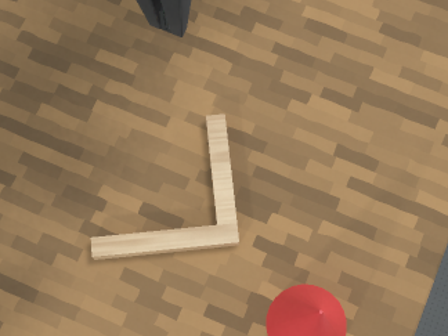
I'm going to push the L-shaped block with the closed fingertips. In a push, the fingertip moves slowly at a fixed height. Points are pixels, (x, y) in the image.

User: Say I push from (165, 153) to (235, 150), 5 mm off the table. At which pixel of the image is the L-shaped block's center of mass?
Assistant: (190, 209)

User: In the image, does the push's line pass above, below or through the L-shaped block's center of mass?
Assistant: Above it

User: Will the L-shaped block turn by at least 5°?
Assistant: Yes
